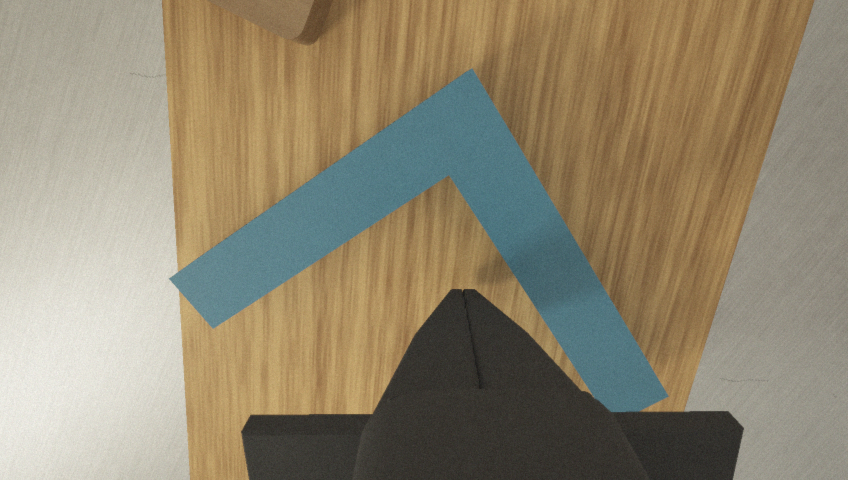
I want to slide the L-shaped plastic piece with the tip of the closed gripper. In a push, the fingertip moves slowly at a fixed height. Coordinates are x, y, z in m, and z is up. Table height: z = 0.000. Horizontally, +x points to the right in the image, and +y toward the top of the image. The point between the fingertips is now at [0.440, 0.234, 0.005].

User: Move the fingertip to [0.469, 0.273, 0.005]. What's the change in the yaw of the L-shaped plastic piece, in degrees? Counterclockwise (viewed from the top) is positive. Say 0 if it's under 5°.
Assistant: 22
